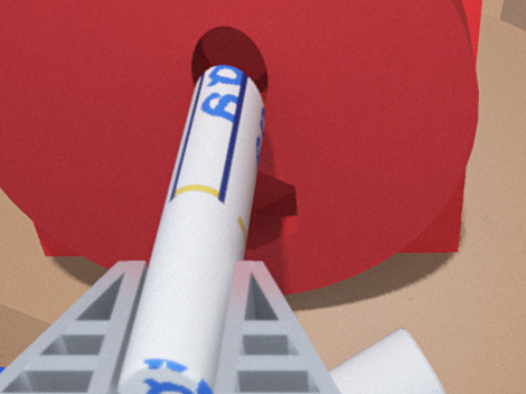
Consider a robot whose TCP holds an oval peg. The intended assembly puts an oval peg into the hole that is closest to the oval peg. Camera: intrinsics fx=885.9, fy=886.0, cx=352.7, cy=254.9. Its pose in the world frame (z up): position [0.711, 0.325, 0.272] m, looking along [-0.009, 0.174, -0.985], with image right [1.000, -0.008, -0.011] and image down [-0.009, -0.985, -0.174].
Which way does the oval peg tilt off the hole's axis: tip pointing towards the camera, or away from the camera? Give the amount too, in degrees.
Towards, 1 degree
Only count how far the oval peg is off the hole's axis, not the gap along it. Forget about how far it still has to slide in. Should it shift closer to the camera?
Yes
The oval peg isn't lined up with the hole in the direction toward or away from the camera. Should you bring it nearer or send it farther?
Nearer
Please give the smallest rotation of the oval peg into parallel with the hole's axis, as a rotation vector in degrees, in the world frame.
[-1, 1, 1]
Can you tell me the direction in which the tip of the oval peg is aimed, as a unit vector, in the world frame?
[0.03, 0.82, -0.56]
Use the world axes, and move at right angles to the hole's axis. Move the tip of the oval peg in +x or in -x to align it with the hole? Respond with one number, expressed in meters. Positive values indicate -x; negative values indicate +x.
-0.0001
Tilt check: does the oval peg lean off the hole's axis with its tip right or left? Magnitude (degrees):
Right, 1 degree
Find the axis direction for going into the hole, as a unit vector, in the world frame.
[0.00, 0.81, -0.58]
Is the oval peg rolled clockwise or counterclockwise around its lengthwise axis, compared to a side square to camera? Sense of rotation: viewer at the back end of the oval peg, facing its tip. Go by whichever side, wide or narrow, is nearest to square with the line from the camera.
Counterclockwise
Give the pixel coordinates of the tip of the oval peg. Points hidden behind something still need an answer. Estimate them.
(229, 110)
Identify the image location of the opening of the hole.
(230, 77)
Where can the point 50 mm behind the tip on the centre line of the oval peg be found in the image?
(191, 294)
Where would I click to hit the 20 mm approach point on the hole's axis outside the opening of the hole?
(219, 137)
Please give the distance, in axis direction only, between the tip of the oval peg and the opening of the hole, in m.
0.0046 m
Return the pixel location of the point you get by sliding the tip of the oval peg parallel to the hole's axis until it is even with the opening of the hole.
(231, 97)
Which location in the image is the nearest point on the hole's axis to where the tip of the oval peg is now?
(227, 90)
